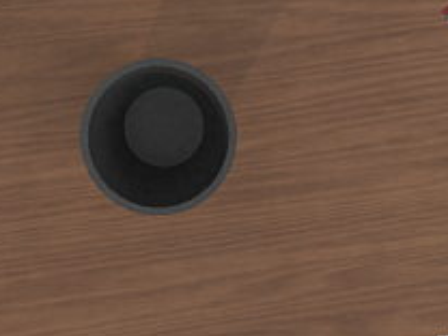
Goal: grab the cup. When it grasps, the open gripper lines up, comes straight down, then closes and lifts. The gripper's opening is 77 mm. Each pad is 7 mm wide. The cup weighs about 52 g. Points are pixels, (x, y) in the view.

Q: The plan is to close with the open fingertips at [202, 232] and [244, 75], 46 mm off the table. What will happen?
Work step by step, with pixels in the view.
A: Way in: clear.
The fingers overlap it by 37 mm from their tips.
They meet a corner or a slope.
That's too steep for friction to hold.
Answer: It slips out as the fingers close.
